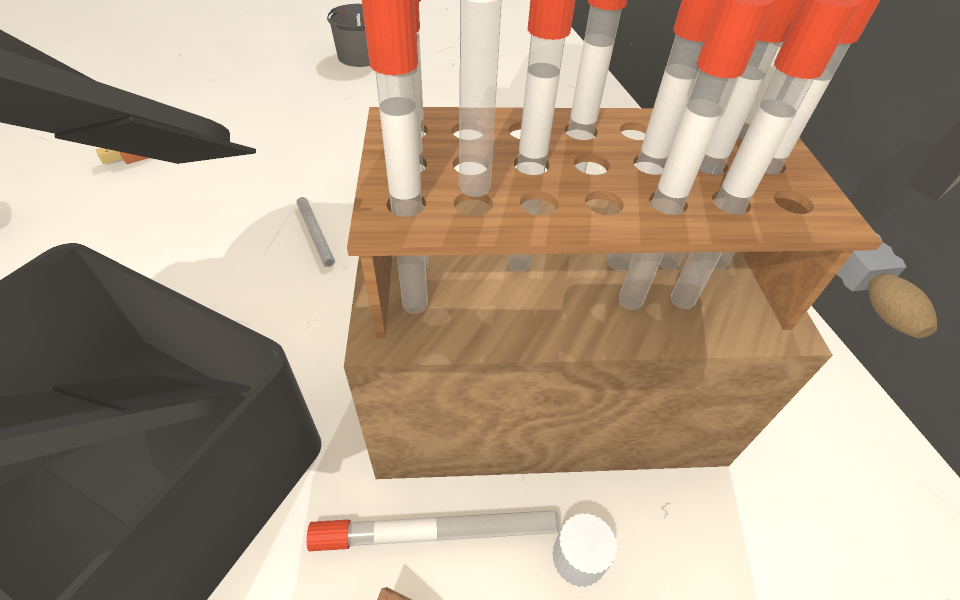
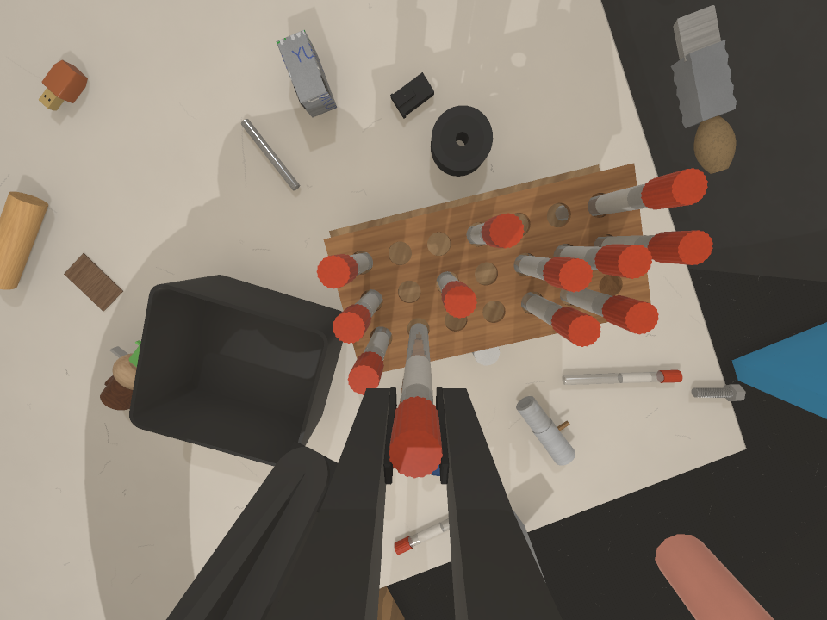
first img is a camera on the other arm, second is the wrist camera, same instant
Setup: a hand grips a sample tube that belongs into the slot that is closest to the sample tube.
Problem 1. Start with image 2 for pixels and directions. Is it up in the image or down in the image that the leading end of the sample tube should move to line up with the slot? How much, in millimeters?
0.0 mm
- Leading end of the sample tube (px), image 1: (475, 188)
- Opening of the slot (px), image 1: (473, 203)
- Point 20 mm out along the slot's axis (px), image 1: (475, 136)
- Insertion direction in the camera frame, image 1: [-0.04, 0.65, 0.76]
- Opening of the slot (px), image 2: (418, 329)
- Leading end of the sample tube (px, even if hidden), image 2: (418, 331)
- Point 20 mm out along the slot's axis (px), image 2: (418, 341)
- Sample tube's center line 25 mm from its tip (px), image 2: (418, 348)
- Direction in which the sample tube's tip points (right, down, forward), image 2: [0.01, -0.19, 0.98]
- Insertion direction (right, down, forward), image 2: [0.01, -0.18, 0.98]
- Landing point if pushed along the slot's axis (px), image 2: (419, 328)
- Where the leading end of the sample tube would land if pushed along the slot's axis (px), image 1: (474, 203)
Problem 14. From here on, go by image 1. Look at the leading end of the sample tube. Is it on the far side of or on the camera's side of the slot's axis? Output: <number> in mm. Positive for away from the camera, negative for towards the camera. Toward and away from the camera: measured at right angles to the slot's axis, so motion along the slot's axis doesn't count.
0.0
